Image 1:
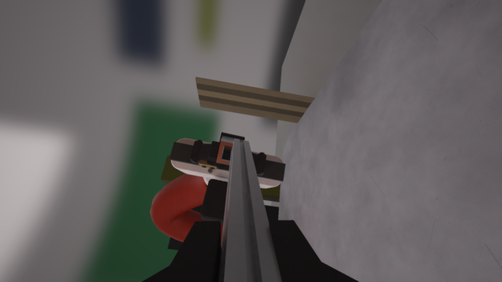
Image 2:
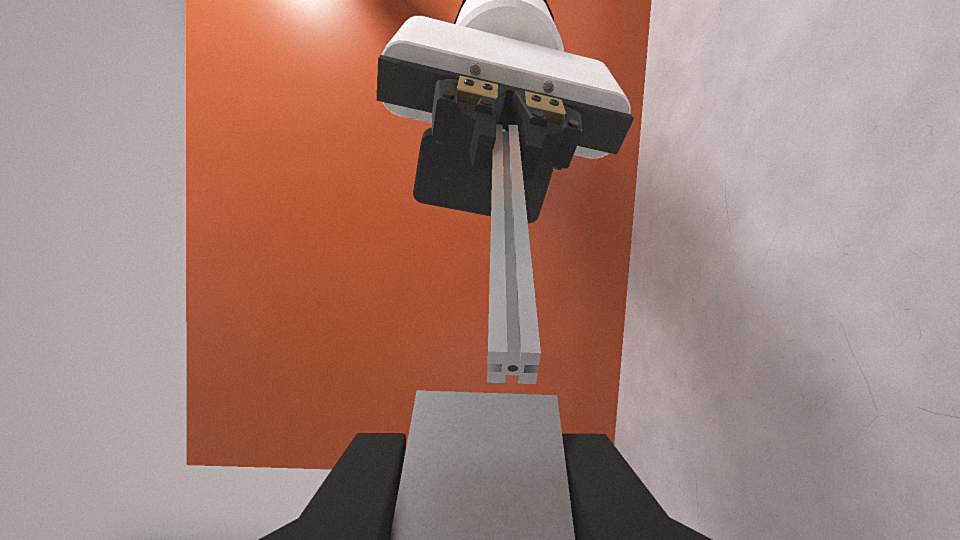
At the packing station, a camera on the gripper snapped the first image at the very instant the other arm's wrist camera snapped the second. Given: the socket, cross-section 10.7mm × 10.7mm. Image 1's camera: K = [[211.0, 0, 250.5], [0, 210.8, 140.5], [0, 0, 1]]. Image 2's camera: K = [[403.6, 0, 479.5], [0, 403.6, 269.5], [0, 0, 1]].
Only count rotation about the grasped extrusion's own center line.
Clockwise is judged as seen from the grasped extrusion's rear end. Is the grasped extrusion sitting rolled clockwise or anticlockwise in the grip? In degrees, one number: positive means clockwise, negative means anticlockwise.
12
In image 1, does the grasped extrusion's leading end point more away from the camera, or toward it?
away
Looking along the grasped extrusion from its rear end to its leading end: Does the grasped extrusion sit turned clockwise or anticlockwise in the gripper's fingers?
clockwise
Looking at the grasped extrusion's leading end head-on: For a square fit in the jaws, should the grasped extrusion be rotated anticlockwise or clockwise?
clockwise
